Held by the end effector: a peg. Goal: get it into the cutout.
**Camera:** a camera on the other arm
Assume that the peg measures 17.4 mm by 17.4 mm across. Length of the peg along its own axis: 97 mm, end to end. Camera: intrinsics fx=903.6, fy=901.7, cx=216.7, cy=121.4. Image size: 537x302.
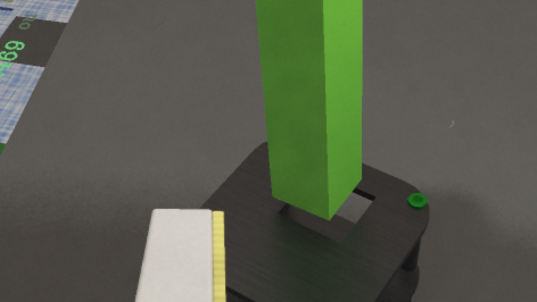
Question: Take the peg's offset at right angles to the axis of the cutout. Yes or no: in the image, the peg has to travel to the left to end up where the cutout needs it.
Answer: No
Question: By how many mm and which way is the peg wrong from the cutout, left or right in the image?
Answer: 2.9 mm left
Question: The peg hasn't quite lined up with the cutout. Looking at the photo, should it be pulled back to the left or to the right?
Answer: It should be pulled back to the right.
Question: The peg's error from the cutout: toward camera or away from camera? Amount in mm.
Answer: Away from camera, 1.6 mm.
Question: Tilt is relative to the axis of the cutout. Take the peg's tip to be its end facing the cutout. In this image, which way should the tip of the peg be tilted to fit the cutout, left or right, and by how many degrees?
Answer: Left, 3 degrees
